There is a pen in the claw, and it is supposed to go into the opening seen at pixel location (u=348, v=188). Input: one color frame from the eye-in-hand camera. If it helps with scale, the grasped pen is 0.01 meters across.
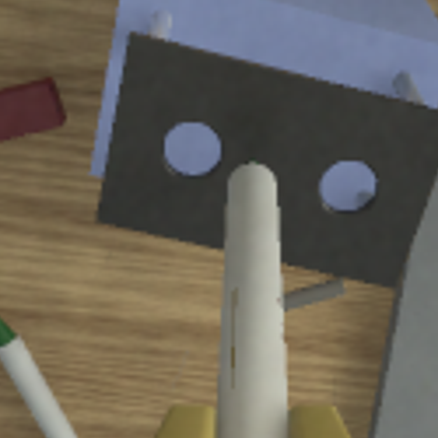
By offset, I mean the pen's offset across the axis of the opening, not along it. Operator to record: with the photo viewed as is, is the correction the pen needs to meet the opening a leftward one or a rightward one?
Rightward
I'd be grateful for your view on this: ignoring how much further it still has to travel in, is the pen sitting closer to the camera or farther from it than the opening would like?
closer
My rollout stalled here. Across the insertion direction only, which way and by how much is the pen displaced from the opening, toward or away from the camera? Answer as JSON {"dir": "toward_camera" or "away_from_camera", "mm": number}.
{"dir": "toward_camera", "mm": 11.3}
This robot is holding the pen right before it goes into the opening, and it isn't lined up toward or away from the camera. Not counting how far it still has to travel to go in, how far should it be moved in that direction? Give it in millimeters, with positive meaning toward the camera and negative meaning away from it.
-11.3 mm
